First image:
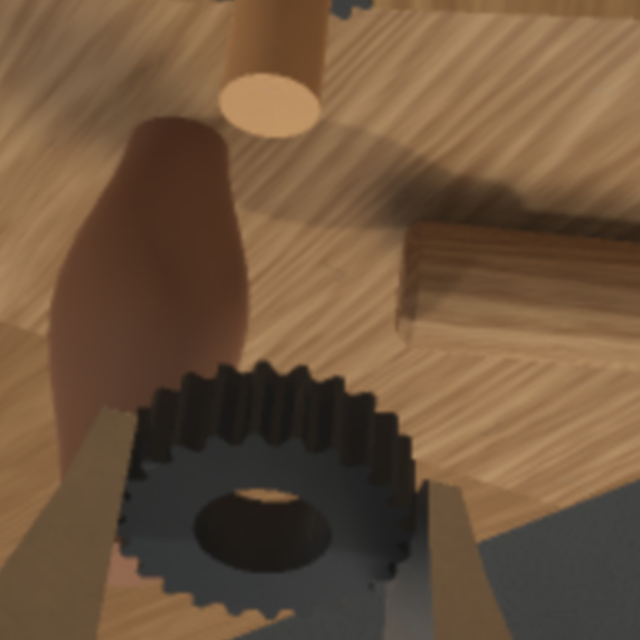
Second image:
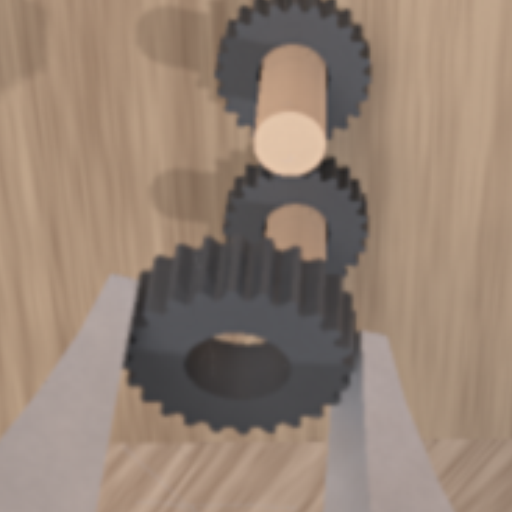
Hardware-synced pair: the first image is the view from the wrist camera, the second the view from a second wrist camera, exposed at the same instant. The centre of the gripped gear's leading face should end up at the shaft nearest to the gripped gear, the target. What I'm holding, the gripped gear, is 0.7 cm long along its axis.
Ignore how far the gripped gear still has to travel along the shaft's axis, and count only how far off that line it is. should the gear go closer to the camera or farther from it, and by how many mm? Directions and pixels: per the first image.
farther from the camera, 0.7 mm

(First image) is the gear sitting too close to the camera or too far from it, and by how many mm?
too close to the camera, 0.7 mm

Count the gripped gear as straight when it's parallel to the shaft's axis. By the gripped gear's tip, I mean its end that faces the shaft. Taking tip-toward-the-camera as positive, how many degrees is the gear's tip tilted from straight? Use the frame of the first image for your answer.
-14 degrees

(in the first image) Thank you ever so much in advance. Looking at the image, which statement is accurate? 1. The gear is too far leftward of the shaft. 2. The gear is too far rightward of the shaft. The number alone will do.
2

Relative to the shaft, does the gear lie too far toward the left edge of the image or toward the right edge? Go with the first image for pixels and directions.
It lies too far toward the right edge.
